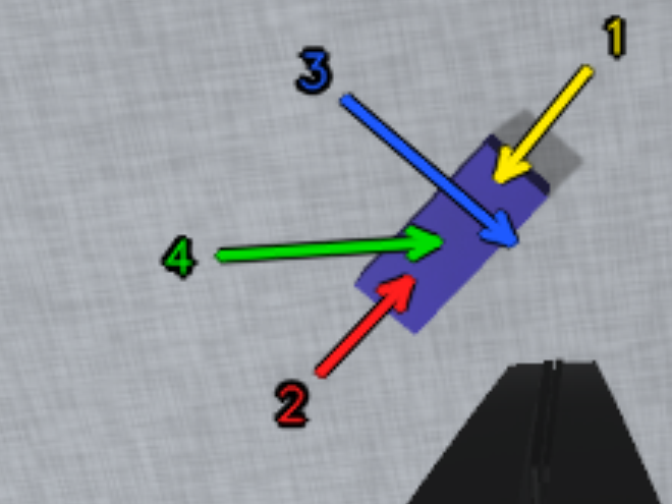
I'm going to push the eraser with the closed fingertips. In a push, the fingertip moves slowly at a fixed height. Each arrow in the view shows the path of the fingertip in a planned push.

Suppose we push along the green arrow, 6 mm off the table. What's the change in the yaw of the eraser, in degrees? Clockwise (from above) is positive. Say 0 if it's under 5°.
-27
